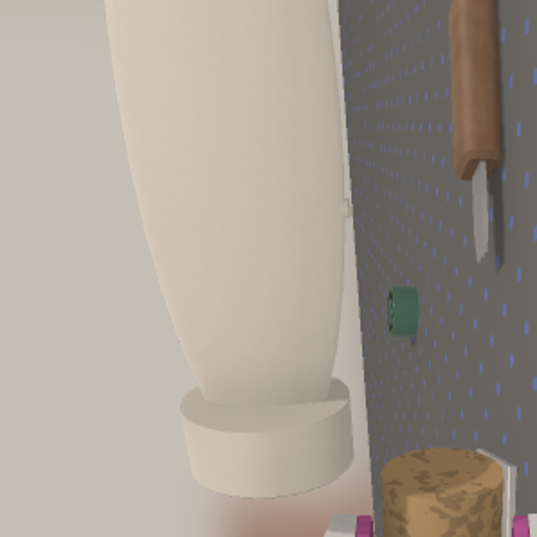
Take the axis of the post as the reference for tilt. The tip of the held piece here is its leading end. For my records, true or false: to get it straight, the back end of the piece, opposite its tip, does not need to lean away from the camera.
False
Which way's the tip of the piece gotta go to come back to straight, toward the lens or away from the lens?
Toward
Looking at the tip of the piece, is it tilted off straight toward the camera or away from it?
Away
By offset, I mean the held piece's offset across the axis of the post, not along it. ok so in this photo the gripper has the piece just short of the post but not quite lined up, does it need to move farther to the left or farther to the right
farther to the right
